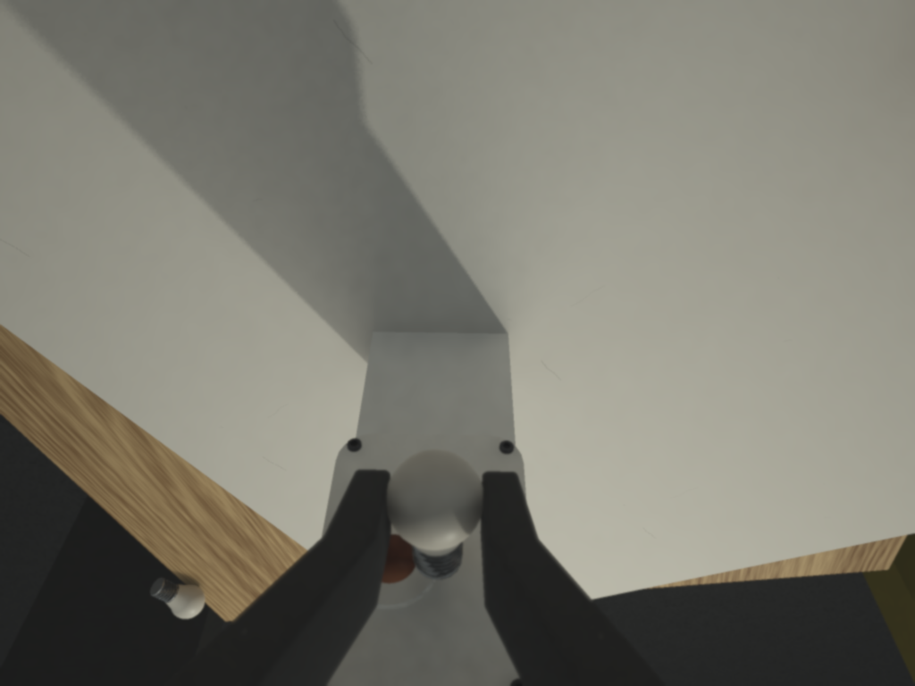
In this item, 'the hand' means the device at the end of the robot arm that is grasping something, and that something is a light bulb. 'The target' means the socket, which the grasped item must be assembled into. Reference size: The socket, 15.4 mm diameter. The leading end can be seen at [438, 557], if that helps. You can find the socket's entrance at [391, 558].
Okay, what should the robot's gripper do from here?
Move the light bulb 13 mm left and 5 mm farther from the camera. Then guide it straight in.
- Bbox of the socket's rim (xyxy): [364, 534, 417, 583]
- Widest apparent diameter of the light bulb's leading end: 48 px
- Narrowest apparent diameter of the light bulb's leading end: 44 px
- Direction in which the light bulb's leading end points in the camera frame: [0.00, 0.72, 0.69]
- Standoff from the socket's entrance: 7 mm
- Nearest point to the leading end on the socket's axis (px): [389, 545]
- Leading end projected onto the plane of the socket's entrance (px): [438, 569]
